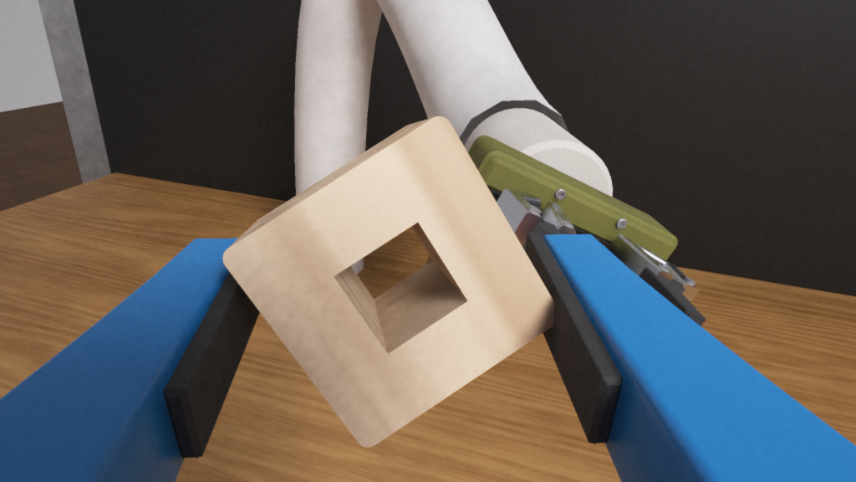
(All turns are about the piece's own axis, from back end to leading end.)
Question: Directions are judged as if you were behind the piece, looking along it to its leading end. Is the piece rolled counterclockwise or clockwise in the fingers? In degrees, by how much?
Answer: 32° counterclockwise
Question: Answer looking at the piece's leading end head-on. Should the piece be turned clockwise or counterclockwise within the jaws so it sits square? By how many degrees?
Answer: 32° counterclockwise
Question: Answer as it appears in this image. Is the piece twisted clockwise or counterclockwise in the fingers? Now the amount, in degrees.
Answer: 32° counterclockwise
